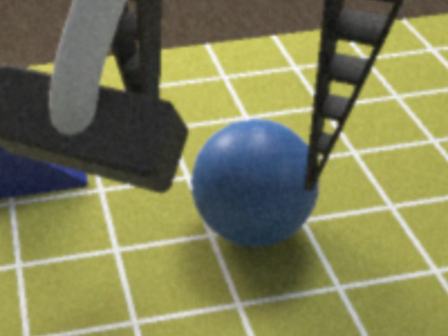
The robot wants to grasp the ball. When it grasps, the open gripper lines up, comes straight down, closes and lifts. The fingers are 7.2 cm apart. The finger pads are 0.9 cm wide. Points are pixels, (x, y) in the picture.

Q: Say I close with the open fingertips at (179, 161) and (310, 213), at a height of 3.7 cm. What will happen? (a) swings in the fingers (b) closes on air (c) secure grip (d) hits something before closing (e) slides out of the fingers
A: c
